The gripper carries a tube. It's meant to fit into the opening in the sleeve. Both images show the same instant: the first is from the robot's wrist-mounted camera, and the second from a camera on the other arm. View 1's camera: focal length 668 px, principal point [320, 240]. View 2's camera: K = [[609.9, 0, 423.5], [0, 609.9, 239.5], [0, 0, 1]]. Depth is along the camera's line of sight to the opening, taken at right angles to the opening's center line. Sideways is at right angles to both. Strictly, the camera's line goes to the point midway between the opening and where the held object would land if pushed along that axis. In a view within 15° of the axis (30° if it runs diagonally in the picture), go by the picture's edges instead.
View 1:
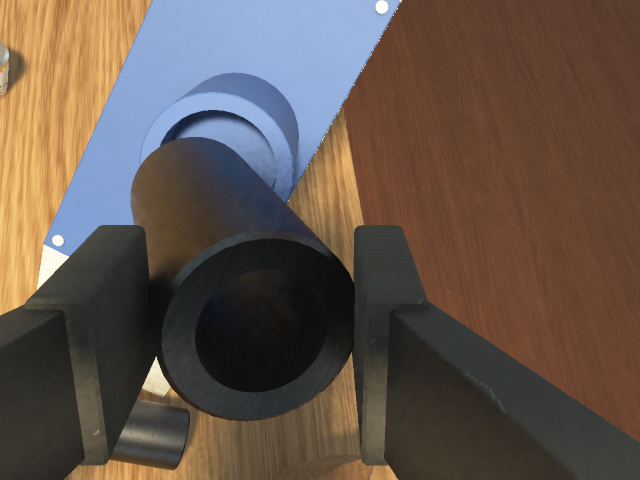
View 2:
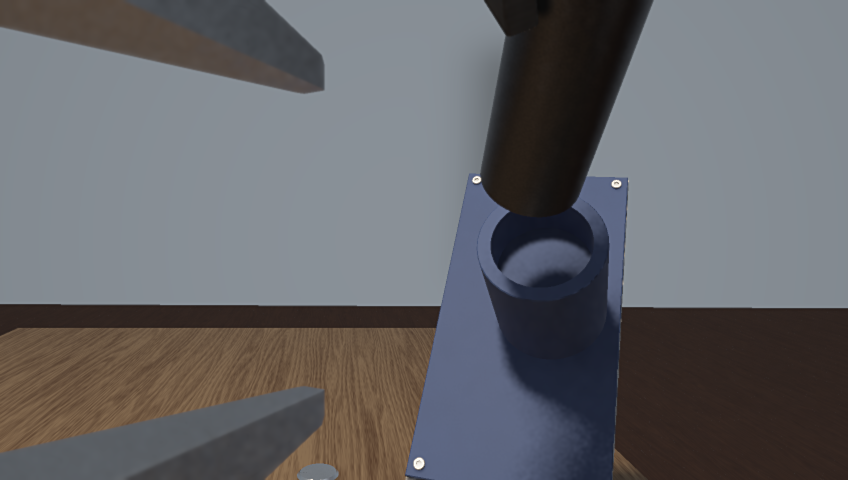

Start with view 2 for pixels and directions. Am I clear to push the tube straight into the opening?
Not yet. Tilt the tube's tail end 16.6° left and 5.6° to the near side, pivoting on its tip. Then slide it straight in.
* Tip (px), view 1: [194, 198]
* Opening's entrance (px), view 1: [216, 170]
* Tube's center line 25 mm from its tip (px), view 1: [208, 226]
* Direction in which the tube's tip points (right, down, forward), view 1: [-0.30, -0.31, 0.90]
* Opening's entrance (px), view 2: [541, 242]
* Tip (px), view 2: [530, 178]
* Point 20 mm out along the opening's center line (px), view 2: [537, 213]
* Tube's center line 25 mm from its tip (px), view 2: [546, 121]
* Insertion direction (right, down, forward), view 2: [0.23, 0.52, 0.82]
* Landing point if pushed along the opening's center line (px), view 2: [539, 239]
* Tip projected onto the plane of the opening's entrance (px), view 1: [215, 165]

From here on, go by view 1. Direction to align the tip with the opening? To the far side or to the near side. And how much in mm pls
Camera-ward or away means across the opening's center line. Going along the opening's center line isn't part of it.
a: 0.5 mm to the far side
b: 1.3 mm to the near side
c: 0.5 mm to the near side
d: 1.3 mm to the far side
d

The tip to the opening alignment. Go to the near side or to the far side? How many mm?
1.3 mm to the far side

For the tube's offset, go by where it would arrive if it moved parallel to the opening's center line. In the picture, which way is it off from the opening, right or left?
left
